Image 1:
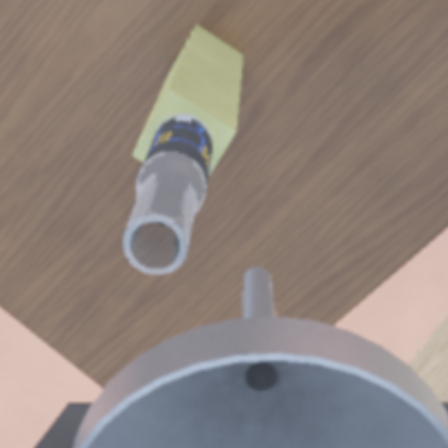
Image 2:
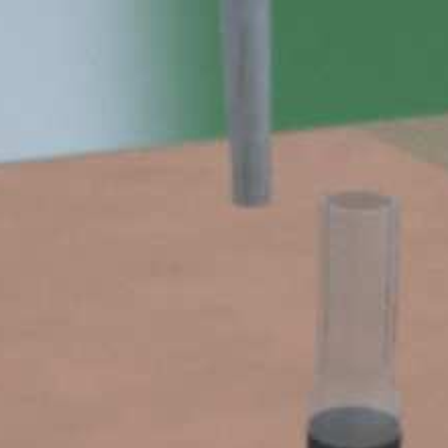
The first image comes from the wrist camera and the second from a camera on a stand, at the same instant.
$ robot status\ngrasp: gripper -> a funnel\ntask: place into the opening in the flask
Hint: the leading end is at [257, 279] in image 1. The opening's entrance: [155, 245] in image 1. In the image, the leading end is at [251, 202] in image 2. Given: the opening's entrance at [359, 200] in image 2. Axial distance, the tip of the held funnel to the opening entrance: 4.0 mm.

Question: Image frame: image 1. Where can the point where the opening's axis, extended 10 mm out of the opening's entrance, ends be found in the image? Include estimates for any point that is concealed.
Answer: [150, 263]
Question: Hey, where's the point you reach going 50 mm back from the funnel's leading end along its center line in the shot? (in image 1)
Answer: [262, 398]
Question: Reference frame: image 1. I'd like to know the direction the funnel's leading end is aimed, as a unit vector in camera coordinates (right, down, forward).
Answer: [-0.01, -0.51, 0.86]
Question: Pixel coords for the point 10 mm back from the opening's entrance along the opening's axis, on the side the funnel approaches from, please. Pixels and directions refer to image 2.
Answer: [360, 140]
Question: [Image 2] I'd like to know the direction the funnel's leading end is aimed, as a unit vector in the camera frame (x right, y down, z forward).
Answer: [-0.01, 0.86, 0.50]
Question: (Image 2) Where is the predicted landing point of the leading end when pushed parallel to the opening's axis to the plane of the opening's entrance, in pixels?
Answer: [252, 227]
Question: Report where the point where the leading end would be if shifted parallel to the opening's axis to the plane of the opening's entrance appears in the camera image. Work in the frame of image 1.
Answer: [257, 272]
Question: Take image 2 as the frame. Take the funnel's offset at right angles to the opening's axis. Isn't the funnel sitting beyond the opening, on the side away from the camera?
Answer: No
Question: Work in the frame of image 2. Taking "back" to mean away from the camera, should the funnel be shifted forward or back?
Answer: back
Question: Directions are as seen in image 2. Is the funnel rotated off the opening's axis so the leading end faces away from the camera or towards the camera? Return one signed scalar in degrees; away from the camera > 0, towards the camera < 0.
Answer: 1
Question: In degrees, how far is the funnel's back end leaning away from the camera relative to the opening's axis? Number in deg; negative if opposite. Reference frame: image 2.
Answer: -1
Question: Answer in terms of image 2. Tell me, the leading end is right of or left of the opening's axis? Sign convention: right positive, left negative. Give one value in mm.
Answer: -17
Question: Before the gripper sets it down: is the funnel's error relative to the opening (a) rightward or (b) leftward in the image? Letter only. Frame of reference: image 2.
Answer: b
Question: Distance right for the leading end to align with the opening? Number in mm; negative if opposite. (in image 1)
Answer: -23
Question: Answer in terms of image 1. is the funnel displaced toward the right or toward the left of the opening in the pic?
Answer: toward the right
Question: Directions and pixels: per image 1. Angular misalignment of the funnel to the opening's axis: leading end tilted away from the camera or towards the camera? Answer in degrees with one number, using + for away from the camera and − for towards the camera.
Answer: 0
